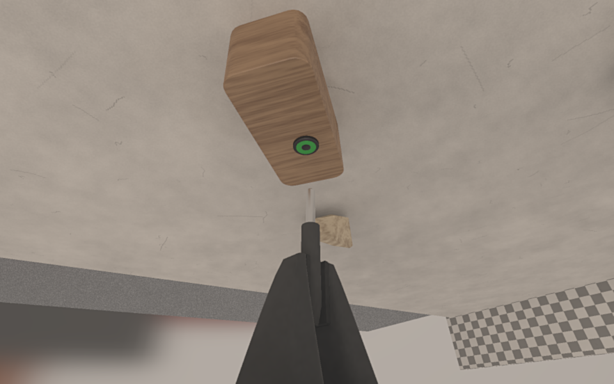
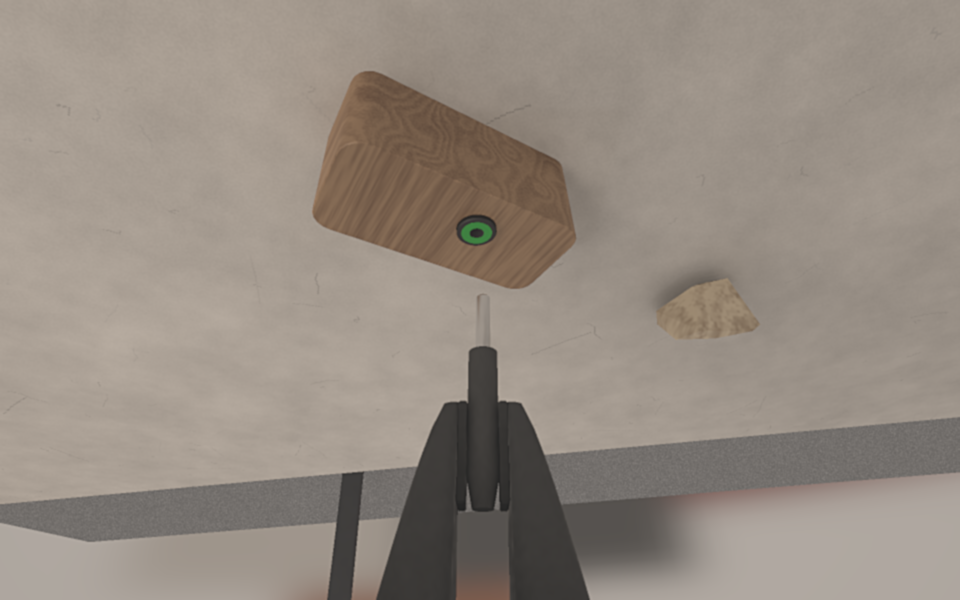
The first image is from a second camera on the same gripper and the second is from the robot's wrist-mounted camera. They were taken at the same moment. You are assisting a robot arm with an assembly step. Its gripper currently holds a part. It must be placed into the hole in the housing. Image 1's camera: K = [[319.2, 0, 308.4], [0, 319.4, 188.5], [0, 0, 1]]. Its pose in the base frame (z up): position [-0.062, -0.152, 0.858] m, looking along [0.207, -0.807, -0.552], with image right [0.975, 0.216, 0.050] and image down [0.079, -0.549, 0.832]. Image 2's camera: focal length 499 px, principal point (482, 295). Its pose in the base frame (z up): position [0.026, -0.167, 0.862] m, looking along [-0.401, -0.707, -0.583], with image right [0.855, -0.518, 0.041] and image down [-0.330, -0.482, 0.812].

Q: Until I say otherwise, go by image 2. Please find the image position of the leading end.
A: (482, 296)
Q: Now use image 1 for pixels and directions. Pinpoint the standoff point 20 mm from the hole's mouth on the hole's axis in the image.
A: (308, 181)
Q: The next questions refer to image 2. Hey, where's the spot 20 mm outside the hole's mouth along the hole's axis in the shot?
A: (478, 284)
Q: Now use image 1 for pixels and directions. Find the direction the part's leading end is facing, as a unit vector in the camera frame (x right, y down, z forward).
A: [0.00, -0.83, 0.56]
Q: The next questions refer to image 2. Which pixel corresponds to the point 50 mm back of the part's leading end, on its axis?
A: (482, 477)
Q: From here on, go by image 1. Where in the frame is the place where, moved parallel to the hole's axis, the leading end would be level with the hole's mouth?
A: (307, 148)
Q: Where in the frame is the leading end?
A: (310, 190)
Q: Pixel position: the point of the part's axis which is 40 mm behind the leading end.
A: (310, 278)
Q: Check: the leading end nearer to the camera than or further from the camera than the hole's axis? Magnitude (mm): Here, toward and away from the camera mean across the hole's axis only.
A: Further, 0.6 mm
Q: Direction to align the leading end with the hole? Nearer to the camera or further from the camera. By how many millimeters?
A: Nearer, 0.6 mm
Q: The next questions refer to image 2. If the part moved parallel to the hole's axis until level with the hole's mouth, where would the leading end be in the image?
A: (479, 232)
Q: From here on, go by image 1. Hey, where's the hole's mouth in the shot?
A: (306, 147)
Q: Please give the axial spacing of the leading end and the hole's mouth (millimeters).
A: 24.6 mm
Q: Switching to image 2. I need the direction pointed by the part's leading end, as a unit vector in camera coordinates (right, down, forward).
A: [0.00, -0.83, 0.56]
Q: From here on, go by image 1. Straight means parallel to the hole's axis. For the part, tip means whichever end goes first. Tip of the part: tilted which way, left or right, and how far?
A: 3° to the right
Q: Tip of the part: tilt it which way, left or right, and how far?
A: 3° to the left
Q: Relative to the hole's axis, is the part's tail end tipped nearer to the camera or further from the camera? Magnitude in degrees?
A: 0°
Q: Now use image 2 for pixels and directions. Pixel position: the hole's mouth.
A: (476, 233)
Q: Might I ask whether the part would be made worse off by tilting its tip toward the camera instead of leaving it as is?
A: Yes
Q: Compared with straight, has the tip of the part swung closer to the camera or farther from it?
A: closer
